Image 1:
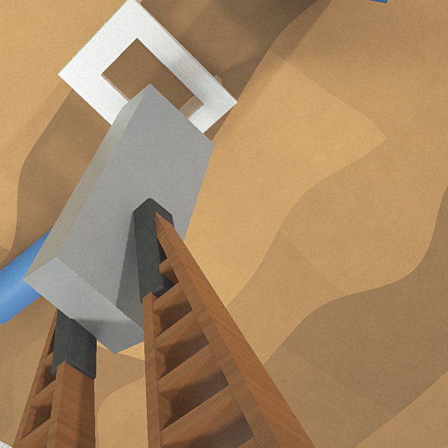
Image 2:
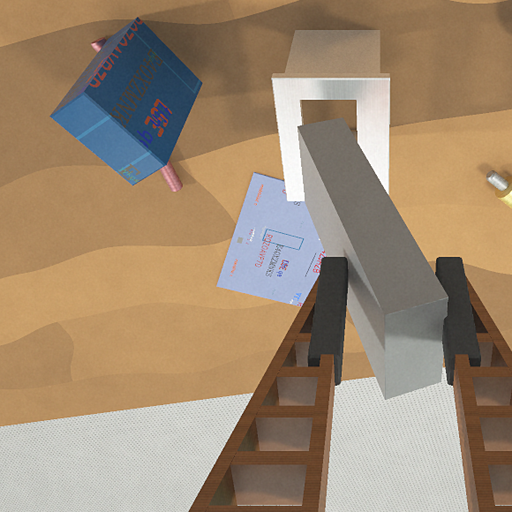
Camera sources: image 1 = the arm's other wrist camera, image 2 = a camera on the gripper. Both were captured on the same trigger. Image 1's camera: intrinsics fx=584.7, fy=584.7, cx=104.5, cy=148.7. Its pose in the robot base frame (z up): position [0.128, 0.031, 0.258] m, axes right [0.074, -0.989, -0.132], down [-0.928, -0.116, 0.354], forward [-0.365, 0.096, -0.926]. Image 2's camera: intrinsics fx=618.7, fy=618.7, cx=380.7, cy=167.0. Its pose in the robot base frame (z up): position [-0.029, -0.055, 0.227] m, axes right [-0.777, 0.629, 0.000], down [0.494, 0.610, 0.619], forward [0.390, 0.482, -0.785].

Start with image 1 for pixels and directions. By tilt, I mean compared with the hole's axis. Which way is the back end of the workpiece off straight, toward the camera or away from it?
Away from the camera, by 17°.
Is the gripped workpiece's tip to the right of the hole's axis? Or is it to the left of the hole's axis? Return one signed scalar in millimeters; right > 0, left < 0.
7.7
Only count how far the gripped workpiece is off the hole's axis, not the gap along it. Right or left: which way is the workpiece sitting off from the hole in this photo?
right
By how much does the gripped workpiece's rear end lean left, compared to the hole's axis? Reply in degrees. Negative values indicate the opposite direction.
10
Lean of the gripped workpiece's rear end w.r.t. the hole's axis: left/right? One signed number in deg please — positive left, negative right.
10
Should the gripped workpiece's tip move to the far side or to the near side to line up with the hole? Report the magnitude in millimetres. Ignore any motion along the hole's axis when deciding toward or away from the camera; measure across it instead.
Near side, 5.2 mm
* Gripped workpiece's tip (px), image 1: [168, 125]
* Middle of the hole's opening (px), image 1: [152, 89]
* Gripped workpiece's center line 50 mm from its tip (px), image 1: [124, 223]
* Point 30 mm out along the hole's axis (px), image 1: [146, 112]
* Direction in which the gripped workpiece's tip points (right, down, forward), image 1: [0.32, -0.58, 0.75]
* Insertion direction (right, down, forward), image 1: [0.13, -0.35, 0.93]
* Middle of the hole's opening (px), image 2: [330, 140]
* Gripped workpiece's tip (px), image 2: [323, 161]
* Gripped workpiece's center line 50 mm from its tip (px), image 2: [372, 262]
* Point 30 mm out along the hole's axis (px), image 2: [324, 193]
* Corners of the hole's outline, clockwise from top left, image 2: [299, 99], [356, 99], [358, 178], [307, 178]
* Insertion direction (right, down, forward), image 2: [0.00, -0.62, 0.79]
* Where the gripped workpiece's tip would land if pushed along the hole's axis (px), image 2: [328, 120]
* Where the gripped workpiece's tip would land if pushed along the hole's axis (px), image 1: [170, 105]
